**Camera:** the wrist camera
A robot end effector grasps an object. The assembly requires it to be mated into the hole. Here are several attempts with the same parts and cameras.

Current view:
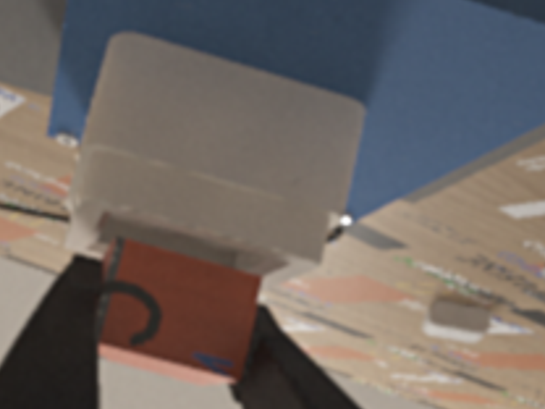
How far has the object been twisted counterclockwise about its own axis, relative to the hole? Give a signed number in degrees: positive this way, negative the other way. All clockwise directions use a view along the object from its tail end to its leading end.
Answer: 0
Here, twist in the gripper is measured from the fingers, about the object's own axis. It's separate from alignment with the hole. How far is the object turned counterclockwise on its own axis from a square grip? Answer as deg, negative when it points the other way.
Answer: 0
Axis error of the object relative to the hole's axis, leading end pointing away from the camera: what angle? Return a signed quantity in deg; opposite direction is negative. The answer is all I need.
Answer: 0
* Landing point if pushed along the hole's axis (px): x=177, y=255

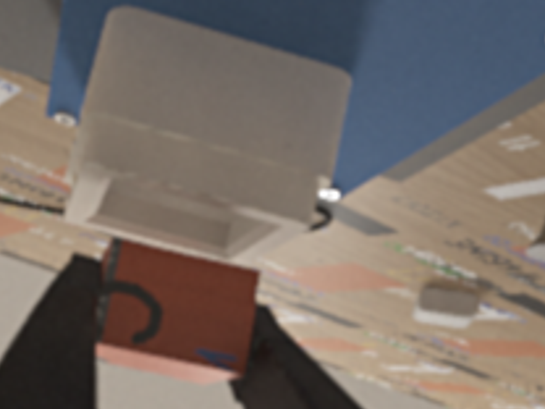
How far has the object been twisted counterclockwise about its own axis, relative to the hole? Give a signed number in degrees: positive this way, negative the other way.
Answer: 0
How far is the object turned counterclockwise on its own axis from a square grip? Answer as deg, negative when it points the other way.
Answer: 0
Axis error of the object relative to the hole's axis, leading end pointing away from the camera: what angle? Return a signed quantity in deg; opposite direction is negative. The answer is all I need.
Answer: 1
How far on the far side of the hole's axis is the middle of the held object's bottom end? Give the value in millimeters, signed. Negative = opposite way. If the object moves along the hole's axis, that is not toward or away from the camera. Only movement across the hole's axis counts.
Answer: -5.6
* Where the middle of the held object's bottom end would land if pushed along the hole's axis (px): x=182, y=217

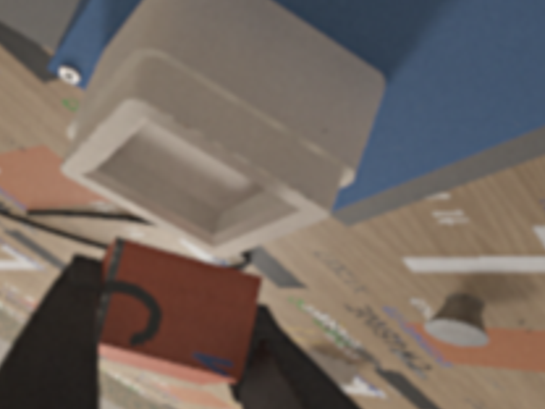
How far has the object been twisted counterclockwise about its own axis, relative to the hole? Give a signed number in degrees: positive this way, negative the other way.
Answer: 12
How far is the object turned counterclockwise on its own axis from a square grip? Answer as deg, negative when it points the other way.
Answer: 0
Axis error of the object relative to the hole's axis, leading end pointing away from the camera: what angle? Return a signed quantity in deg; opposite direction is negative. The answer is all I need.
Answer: -7
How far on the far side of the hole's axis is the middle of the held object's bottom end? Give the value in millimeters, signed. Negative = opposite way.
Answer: 1.1
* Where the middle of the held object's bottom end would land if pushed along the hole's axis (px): x=201, y=200

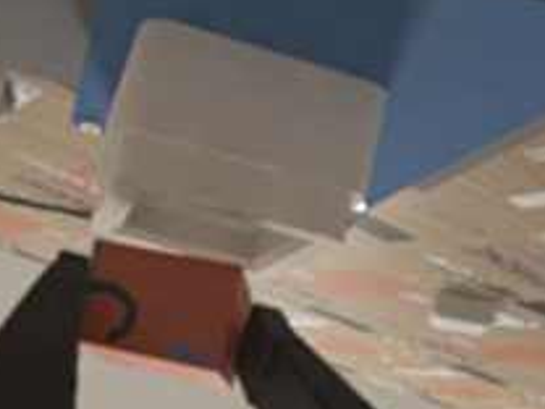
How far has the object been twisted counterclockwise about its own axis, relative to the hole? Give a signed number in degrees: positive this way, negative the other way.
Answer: 22
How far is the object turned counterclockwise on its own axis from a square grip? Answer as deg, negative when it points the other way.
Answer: 22
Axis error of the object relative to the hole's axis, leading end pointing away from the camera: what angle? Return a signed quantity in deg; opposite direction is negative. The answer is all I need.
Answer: 0
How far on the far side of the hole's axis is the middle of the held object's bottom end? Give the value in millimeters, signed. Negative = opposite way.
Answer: -4.7
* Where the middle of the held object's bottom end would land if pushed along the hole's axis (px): x=189, y=227

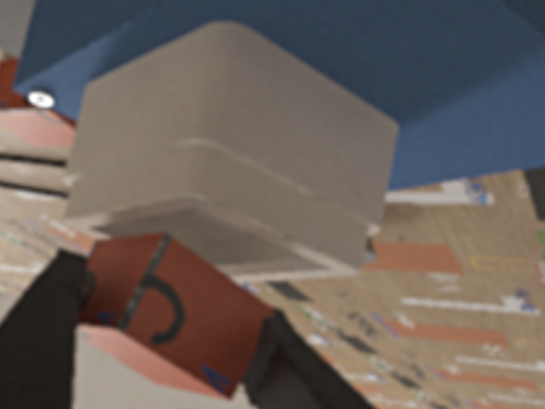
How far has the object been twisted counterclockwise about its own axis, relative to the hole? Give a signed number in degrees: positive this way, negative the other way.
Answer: 5
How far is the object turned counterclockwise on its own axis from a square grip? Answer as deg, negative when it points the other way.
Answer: -21
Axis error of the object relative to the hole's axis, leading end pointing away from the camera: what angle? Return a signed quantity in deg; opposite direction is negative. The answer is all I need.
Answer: 4
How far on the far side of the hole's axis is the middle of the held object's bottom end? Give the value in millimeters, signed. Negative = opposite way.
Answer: 0.9
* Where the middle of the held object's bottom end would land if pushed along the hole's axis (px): x=187, y=245

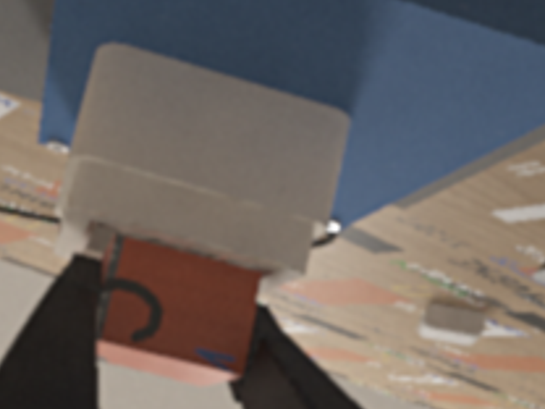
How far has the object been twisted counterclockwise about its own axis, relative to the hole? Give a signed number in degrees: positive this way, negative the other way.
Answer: 0
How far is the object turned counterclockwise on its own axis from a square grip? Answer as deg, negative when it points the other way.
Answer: 0
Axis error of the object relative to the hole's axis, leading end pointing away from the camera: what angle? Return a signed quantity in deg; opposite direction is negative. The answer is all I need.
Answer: 2
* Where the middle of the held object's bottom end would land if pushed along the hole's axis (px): x=174, y=264

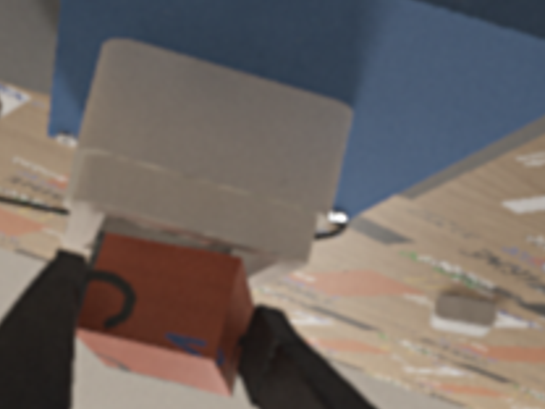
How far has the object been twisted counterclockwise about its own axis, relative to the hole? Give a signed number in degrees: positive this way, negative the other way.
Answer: 24
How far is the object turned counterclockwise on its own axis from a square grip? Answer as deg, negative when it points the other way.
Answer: 25
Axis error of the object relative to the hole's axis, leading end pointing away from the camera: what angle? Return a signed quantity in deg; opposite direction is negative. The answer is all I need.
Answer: 7
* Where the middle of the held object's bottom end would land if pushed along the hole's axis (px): x=185, y=254

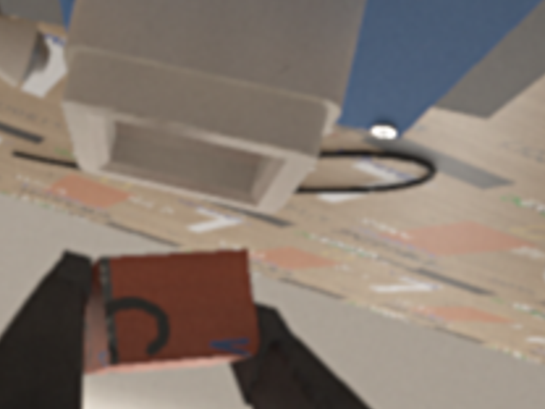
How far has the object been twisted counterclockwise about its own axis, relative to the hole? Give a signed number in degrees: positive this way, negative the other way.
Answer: -13
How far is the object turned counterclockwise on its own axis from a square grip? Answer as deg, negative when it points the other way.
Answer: -3
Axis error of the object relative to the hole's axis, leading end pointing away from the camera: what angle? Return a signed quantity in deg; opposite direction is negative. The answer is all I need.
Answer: 2
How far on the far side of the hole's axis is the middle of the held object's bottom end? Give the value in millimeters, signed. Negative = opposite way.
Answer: 5.7
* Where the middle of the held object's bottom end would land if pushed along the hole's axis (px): x=178, y=172
